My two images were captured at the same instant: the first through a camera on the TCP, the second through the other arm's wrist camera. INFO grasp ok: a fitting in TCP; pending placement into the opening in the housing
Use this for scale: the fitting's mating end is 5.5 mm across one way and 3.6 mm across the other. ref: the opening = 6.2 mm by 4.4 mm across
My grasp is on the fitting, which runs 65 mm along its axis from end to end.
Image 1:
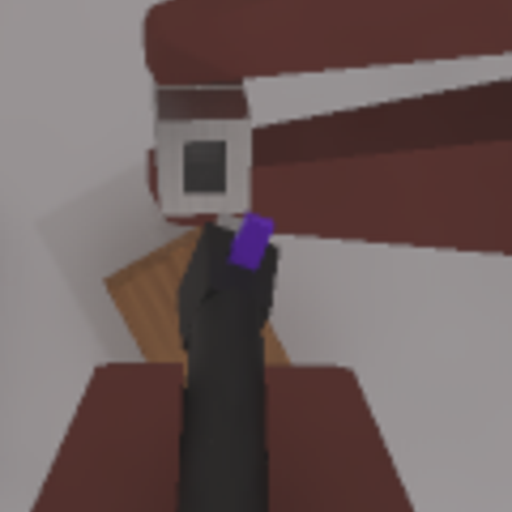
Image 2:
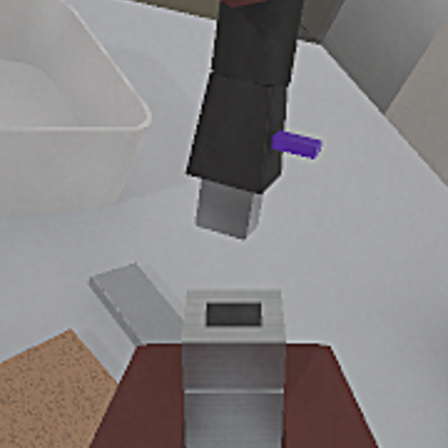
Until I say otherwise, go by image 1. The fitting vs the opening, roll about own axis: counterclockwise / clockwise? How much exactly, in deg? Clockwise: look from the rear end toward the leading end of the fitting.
21° clockwise
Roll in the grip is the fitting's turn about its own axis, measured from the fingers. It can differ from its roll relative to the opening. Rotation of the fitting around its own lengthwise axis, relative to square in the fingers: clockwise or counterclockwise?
clockwise
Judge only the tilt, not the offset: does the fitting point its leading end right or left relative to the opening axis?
right
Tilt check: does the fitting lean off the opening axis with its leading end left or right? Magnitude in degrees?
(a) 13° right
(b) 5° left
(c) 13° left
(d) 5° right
d
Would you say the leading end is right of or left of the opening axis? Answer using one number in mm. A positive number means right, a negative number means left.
1
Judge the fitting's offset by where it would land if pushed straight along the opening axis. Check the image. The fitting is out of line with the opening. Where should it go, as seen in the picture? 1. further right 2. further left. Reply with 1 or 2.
2
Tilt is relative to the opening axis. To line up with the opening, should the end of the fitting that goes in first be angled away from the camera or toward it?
toward
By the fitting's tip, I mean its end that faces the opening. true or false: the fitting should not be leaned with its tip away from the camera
true
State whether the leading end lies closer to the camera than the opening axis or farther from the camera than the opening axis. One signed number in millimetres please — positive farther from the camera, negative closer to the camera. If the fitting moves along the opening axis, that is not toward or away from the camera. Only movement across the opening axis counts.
1
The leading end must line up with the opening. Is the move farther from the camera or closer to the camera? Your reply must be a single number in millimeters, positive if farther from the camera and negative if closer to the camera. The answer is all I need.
-1
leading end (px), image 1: x=228, y=241
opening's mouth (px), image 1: x=205, y=168
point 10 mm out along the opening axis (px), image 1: x=213, y=223
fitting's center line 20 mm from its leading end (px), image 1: x=225, y=360
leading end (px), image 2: x=226, y=227
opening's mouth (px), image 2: x=233, y=314
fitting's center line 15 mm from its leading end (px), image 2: x=249, y=82
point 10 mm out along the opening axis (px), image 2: x=233, y=237
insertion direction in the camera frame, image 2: [0.00, 0.89, 0.46]
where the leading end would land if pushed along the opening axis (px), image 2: x=227, y=320
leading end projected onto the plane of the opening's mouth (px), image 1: x=217, y=173
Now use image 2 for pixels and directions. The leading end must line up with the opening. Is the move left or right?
right
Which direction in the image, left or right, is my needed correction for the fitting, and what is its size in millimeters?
Right, 1 mm
